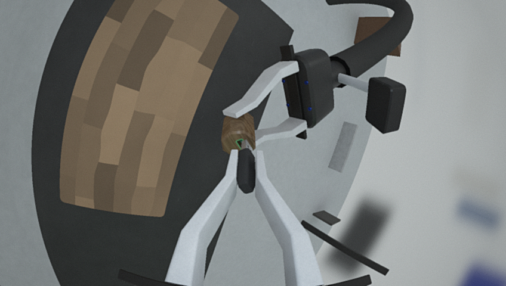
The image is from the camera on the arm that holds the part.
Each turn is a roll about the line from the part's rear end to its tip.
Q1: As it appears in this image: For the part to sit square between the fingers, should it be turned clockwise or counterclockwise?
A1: Clockwise
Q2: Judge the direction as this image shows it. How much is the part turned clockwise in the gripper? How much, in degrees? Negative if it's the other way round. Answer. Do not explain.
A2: -28
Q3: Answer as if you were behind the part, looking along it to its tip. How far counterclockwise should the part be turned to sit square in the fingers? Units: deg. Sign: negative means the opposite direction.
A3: -28
